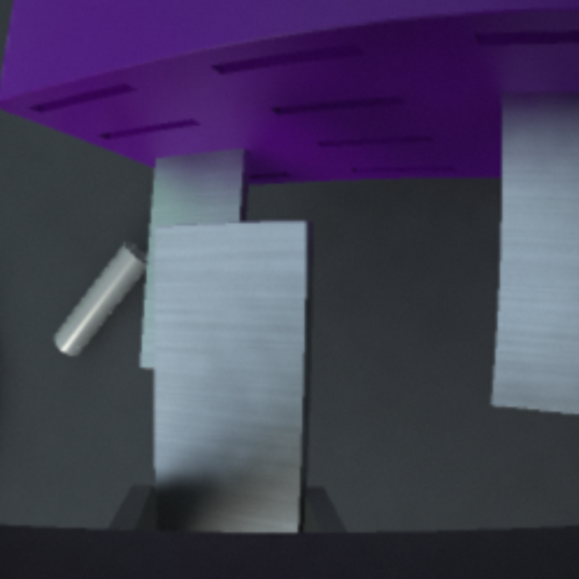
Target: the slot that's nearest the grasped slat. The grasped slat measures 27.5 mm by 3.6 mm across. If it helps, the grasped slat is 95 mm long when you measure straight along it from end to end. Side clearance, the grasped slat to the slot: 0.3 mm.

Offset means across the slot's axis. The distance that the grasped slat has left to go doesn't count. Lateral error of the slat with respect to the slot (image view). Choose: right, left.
Left

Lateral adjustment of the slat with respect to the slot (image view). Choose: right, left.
Right

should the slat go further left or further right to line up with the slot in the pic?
further right

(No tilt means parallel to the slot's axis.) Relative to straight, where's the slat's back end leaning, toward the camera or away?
It's leaning away from the camera.

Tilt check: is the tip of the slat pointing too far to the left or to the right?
left

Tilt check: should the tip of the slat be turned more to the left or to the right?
right

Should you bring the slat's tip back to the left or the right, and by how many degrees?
The right, 3°
